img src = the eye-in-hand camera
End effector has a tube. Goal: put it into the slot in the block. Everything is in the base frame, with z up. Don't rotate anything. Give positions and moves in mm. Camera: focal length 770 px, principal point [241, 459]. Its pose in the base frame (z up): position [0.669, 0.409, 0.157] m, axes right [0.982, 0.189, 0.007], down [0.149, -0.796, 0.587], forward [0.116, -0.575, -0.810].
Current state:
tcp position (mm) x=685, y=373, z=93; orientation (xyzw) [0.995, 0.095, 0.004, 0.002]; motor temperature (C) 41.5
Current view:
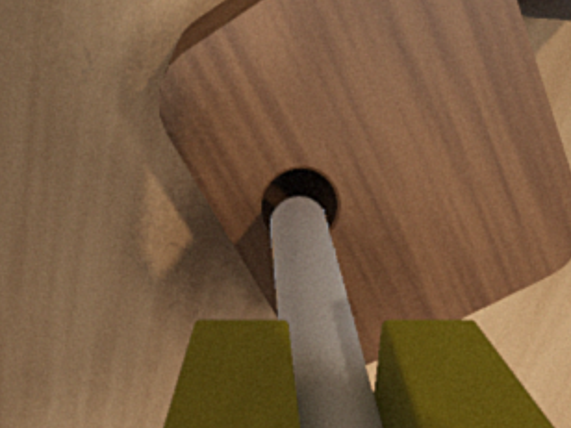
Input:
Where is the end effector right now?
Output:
x=685, y=373, z=93
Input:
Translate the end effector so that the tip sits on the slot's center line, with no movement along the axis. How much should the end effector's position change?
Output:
x=1, y=0, z=0
